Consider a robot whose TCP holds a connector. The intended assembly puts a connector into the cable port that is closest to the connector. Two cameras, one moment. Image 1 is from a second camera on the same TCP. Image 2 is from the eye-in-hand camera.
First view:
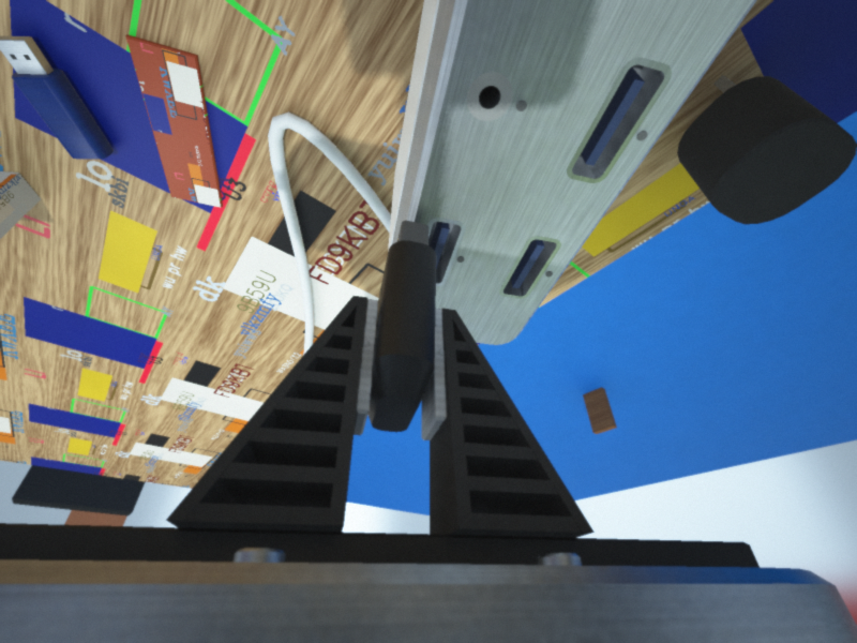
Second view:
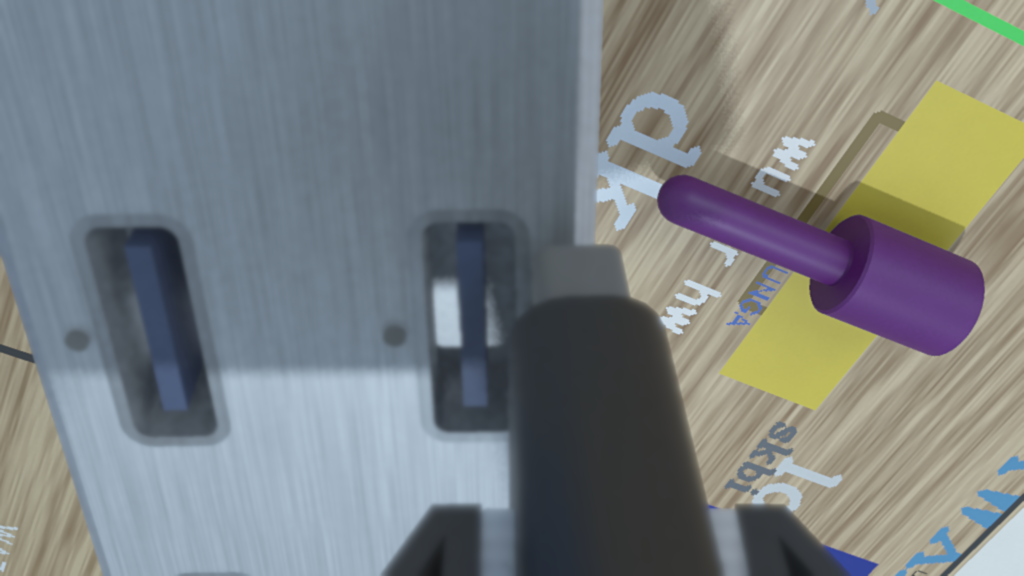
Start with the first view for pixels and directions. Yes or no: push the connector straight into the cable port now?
No. Move the connector 8.2 mm right and 2.3 mm farther from the camera. Then push it straight in.
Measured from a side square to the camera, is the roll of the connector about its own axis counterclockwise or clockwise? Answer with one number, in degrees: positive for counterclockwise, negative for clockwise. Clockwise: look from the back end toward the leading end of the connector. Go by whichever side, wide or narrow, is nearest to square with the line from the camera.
-7
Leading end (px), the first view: (407, 253)
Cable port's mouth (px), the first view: (437, 255)
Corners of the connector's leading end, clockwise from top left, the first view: (402, 218), (430, 224), (412, 283), (388, 279)
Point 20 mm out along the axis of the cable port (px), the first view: (439, 310)
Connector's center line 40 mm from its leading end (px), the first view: (396, 386)
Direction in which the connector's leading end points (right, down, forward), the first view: [0.02, -0.79, 0.61]
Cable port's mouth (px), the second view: (472, 333)
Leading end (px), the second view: (573, 353)
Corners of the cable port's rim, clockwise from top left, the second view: (419, 222), (515, 220), (517, 431), (434, 432)
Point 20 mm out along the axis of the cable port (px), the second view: (466, 504)
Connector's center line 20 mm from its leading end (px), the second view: (596, 530)
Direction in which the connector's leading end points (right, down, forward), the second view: [-0.04, -0.57, 0.82]
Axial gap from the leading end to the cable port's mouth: 2.1 mm
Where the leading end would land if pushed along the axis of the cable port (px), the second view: (572, 337)
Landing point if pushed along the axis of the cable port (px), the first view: (408, 248)
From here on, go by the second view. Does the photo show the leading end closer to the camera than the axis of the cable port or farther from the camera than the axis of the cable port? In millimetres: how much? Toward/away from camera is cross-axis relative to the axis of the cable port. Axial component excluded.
Farther, 0.7 mm
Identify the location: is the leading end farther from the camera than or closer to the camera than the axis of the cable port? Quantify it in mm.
Farther, 0.7 mm
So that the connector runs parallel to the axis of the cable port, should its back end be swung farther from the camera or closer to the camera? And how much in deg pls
0 degrees
